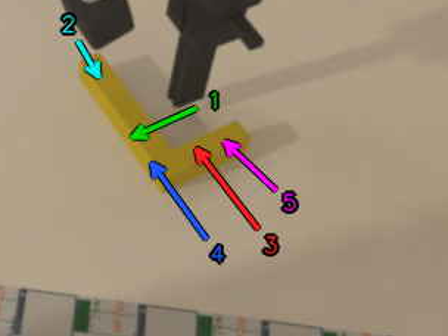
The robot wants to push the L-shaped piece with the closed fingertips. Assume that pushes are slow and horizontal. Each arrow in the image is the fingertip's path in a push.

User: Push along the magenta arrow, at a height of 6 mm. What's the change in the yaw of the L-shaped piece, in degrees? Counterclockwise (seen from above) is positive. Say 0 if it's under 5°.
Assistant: 8
